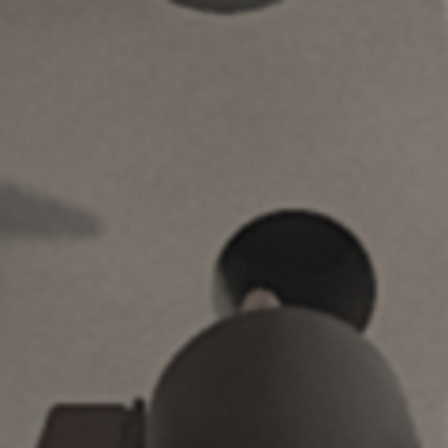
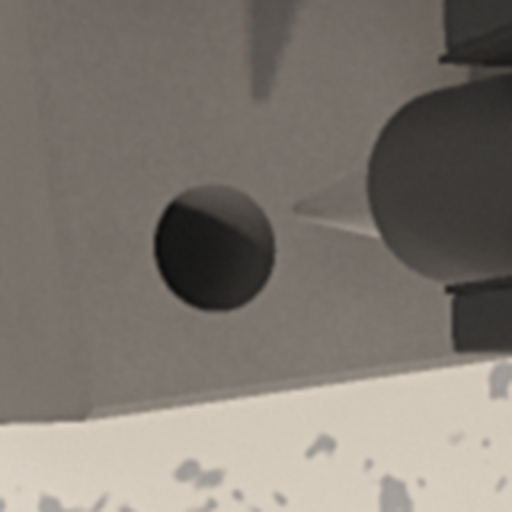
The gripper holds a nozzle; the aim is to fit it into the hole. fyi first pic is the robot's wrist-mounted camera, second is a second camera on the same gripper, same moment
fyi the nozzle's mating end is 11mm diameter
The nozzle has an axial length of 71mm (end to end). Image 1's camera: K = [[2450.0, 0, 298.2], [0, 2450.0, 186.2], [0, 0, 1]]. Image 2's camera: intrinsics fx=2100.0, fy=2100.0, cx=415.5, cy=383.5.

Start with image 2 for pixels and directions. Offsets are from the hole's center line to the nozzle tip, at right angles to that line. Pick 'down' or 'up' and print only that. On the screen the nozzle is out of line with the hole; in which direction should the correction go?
down
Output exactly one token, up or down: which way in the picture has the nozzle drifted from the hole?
up
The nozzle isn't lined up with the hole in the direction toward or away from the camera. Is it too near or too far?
Too far
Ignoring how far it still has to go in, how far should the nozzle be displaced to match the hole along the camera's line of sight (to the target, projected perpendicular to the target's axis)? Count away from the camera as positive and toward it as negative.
-3.5 mm
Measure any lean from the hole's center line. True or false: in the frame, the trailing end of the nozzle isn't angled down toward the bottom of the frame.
False
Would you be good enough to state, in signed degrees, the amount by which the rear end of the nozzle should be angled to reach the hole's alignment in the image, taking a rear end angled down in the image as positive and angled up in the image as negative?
-3°
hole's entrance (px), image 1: [293, 290]
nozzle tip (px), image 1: [259, 304]
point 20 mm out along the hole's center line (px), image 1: [293, 354]
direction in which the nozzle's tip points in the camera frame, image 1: [-0.05, -0.19, 0.98]
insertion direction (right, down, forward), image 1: [0.00, -0.19, 0.98]
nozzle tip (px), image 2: [303, 208]
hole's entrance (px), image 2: [215, 248]
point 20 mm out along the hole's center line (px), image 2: [285, 230]
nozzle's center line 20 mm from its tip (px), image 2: [388, 195]
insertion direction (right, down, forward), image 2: [-0.42, 0.03, 0.91]
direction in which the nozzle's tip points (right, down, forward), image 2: [-0.42, -0.02, 0.91]
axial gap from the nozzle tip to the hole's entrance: 17.1 mm
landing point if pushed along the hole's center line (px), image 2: [242, 224]
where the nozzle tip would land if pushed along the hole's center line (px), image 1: [263, 253]
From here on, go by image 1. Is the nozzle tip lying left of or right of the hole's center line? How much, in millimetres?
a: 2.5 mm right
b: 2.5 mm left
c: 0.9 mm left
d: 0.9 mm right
b
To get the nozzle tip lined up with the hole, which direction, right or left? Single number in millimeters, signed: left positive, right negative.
-2.5
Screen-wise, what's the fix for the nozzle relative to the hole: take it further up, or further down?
Take it further down on the screen.
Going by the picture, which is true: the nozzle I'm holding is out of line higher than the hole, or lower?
higher
